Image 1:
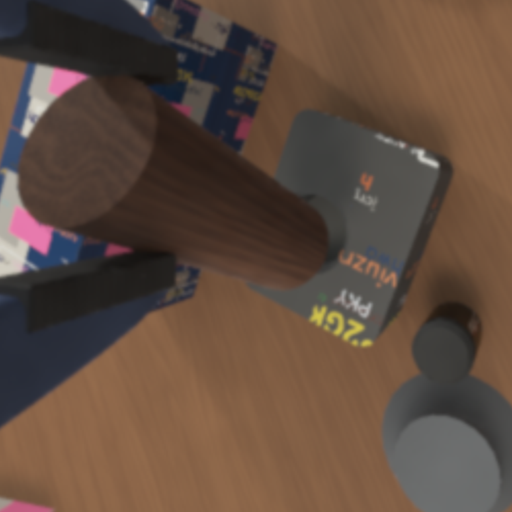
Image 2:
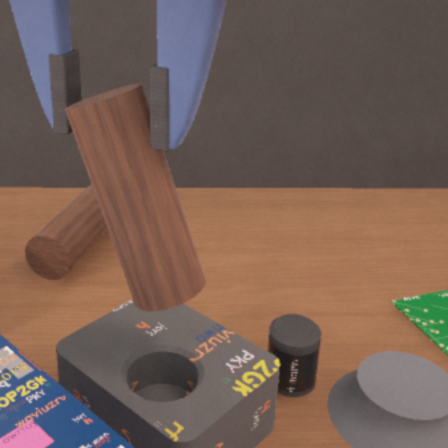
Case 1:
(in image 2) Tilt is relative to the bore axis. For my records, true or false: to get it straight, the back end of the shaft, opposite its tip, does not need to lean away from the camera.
True

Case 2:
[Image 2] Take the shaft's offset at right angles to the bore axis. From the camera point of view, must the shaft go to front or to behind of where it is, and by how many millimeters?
To front, 8 mm

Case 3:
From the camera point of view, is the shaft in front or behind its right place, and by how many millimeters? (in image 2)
Behind, 8 mm

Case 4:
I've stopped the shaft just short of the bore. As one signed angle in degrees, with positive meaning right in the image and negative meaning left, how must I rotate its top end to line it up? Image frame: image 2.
18°

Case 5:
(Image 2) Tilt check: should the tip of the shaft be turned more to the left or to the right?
left

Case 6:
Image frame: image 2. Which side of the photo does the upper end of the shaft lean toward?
The left.

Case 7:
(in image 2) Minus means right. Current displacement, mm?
-3 mm

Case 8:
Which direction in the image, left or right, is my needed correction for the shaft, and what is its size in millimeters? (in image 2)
Left, 3 mm

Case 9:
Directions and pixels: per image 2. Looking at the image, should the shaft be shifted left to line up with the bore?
Yes
